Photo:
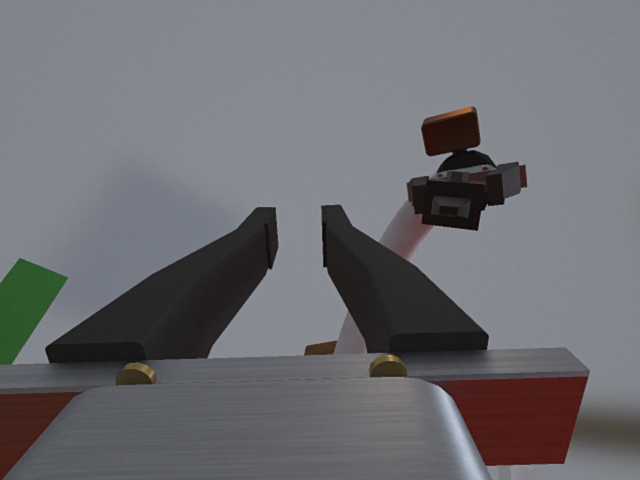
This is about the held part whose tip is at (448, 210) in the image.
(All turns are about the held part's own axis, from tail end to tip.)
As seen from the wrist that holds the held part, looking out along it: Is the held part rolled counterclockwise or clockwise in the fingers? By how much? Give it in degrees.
counterclockwise, 13 degrees
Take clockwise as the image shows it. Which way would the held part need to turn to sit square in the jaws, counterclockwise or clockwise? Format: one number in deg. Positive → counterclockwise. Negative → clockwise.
13
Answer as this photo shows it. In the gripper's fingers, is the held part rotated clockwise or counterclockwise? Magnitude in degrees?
clockwise, 13 degrees
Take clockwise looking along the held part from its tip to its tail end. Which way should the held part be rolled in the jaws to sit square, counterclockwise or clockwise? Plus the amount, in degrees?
counterclockwise, 13 degrees
